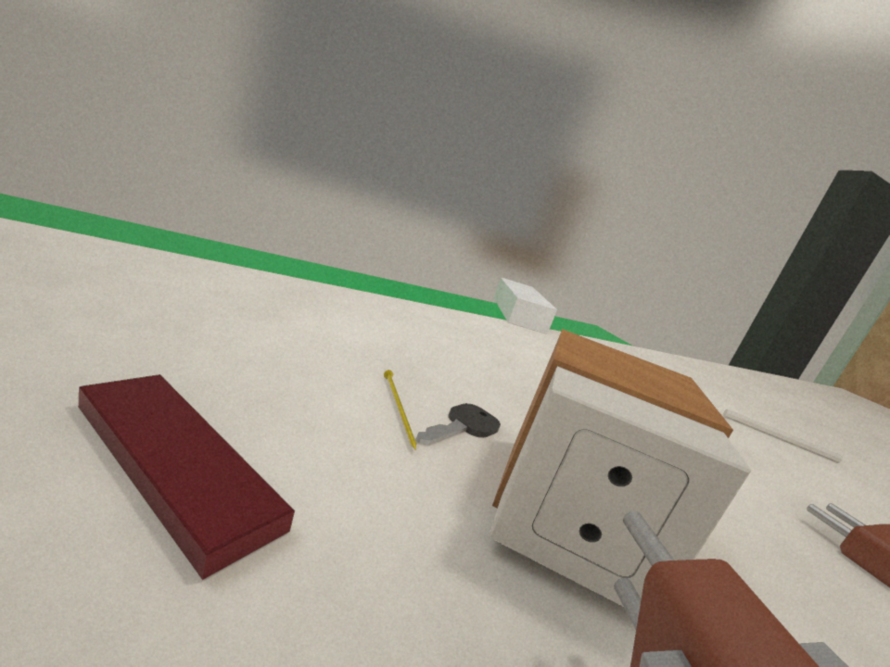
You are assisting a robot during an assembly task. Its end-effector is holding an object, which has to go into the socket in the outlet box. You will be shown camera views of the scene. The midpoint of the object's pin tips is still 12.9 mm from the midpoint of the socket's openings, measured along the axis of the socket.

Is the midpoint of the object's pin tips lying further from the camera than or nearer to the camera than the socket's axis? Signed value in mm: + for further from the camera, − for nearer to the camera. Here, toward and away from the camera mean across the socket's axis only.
+3.4

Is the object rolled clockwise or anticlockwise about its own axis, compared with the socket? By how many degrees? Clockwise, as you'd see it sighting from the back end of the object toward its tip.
Anticlockwise, 18 deg

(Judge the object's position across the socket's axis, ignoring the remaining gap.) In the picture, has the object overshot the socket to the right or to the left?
It has overshot to the right.

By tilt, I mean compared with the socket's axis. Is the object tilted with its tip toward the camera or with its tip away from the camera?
It's tilted 8° with its tip toward the camera.

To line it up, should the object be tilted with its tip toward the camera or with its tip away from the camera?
Tilt it 8° with its tip away from the camera.

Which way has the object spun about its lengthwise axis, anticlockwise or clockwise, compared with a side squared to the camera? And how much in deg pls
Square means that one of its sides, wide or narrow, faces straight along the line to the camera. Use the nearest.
Clockwise, 31 deg

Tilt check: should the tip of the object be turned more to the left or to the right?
right

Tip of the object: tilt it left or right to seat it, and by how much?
Right by 20°

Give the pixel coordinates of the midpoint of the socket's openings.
[604, 505]

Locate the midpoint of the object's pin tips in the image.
[626, 551]

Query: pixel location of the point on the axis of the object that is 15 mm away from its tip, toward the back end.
[662, 610]

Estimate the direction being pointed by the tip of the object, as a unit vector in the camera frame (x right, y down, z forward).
[-0.05, -0.29, 0.96]

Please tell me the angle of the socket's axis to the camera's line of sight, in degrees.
33 deg

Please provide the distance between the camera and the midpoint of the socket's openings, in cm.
12.6 cm

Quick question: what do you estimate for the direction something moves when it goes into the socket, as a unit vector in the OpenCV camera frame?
[0.32, -0.20, 0.93]

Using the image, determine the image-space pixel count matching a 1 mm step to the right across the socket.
4.0

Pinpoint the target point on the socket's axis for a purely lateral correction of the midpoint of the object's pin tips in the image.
[607, 537]

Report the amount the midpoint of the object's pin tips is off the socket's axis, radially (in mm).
5.2 mm
